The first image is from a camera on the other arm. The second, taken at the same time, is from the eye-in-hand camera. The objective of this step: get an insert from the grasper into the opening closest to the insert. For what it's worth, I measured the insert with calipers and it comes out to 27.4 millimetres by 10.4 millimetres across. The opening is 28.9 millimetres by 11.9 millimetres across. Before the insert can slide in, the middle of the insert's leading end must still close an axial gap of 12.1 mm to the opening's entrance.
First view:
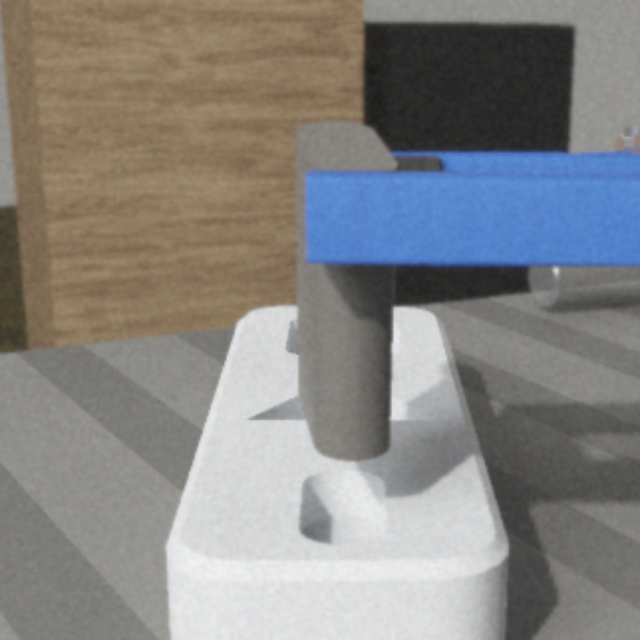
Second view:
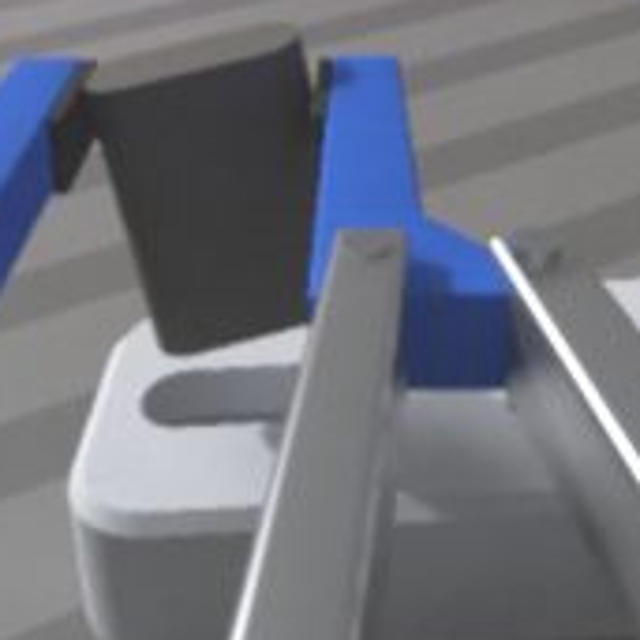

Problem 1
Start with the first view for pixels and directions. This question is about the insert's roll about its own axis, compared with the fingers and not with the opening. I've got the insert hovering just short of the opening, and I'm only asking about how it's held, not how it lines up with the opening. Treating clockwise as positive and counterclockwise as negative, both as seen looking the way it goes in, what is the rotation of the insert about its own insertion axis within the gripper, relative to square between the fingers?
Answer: -9°

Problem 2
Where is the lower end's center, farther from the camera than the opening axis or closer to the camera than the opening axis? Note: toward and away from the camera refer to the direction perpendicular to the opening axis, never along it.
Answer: farther

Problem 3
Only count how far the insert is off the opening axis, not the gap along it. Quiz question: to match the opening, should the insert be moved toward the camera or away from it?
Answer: Toward it

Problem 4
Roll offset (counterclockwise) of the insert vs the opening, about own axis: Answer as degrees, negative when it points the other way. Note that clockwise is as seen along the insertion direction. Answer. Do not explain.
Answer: 9

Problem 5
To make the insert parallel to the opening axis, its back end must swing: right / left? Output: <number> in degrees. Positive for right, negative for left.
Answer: -1

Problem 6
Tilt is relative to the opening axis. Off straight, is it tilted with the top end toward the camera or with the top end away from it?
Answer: Top toward

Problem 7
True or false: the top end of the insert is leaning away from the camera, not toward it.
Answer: False

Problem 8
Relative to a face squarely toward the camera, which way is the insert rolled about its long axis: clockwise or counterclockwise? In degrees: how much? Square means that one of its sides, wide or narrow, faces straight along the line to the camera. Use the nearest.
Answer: 9 degrees counterclockwise
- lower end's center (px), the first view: (342, 417)
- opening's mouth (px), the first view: (343, 504)
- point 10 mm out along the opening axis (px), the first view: (342, 437)
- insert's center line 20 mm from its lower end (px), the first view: (343, 281)
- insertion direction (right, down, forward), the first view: [-0.02, 0.94, 0.33]
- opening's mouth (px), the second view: (247, 394)
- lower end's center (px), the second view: (258, 315)
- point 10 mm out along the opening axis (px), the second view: (240, 330)
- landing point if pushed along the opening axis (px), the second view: (266, 392)
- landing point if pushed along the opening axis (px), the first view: (342, 498)
